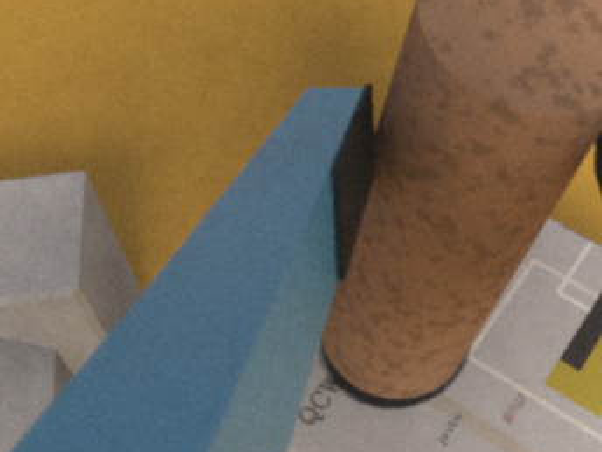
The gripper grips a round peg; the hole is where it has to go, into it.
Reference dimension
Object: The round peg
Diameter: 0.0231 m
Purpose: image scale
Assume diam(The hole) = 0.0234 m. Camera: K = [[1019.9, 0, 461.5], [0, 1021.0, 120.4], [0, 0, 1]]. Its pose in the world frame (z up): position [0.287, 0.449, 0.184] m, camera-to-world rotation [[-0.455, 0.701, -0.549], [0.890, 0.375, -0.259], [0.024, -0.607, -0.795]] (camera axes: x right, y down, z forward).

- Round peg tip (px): (394, 326)
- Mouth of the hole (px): (394, 333)
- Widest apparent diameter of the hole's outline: 148 px
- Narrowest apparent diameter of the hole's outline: 135 px
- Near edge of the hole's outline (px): (398, 404)
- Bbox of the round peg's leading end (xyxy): [319, 259, 467, 398]
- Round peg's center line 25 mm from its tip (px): (429, 248)
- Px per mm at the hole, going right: 6.4
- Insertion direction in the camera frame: [-0.02, 0.61, 0.79]
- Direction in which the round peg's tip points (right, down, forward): [-0.24, 0.58, 0.78]
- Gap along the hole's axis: 4.2 mm
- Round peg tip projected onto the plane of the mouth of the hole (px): (395, 338)
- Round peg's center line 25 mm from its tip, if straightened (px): (389, 243)

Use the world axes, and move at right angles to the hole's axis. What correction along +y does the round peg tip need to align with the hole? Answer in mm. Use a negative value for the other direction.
-0.6

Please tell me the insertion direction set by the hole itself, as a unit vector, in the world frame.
[0.00, 0.00, -1.00]

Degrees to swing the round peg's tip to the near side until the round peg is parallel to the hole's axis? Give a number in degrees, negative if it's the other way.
2

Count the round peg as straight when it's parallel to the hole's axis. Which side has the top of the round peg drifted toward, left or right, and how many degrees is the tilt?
Right, 12°

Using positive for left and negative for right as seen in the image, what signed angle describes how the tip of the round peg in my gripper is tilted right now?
12°

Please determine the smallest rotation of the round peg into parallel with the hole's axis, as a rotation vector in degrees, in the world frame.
[11, 5, 0]

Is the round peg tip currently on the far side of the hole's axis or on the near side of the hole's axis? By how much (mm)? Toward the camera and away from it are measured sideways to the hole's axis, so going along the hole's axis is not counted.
0.9 mm to the near side

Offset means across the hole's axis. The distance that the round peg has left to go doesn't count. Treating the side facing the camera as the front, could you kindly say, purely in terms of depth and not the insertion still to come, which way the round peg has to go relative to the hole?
Toward the back
